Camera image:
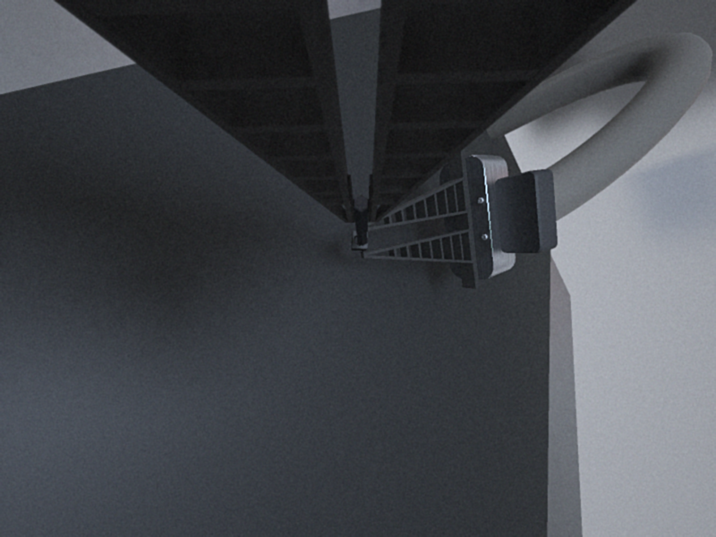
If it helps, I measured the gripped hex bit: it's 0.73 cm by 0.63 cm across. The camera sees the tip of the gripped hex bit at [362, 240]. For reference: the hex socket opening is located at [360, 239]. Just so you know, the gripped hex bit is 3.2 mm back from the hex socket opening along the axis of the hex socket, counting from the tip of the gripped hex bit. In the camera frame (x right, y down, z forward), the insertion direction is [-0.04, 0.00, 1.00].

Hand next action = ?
Swing the gripped hex bit's back end 4° right and 7° down in the image, pivoting on its tip. Shift the gripped hex bit 1.4 mm left and 1.1 mm up in the image. Then push it straight in.
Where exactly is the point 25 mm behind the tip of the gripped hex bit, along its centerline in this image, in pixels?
[362, 231]
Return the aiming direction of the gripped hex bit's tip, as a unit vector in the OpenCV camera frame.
[0.02, 0.13, 0.99]
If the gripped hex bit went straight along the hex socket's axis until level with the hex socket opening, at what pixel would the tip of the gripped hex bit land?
[362, 241]
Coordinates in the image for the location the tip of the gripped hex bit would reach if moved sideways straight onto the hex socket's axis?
[360, 239]
